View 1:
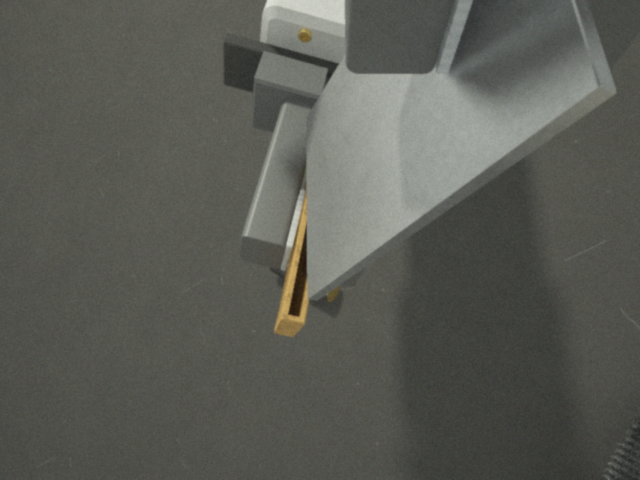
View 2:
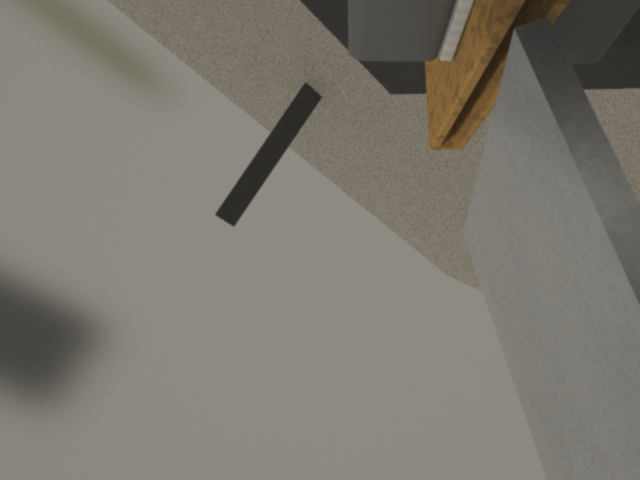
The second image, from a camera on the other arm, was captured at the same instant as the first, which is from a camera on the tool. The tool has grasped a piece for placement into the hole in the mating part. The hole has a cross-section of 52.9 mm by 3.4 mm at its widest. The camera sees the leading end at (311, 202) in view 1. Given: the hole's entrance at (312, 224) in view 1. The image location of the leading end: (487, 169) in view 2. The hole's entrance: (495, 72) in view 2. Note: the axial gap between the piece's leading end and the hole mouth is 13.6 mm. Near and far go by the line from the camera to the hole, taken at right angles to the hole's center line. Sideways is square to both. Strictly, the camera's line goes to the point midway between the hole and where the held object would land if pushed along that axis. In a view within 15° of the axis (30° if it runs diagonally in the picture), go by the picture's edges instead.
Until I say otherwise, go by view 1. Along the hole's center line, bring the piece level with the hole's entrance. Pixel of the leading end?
(305, 219)
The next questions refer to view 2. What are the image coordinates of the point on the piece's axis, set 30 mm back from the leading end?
(582, 418)
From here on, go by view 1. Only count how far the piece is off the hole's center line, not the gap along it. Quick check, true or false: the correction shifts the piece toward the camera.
True
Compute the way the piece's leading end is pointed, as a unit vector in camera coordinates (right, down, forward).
[-0.38, 0.37, 0.85]
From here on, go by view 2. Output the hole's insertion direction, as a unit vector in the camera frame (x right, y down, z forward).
[0.00, -0.98, 0.18]
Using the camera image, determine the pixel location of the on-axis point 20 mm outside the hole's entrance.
(506, 220)
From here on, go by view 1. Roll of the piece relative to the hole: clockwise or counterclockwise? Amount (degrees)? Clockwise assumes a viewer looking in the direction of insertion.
counterclockwise, 10°
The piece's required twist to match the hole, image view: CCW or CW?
CW
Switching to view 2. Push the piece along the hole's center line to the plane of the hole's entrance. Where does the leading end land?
(480, 69)
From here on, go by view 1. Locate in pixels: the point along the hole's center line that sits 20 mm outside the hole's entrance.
(322, 198)
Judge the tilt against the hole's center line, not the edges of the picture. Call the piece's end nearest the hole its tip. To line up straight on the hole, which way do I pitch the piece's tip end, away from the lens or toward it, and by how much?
Away from the lens, 11°
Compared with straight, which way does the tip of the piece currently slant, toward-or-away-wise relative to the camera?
Toward the camera
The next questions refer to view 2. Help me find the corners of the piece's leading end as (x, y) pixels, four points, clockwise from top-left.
(513, 26), (547, 15), (476, 229), (462, 233)
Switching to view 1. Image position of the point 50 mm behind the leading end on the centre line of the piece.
(419, 74)
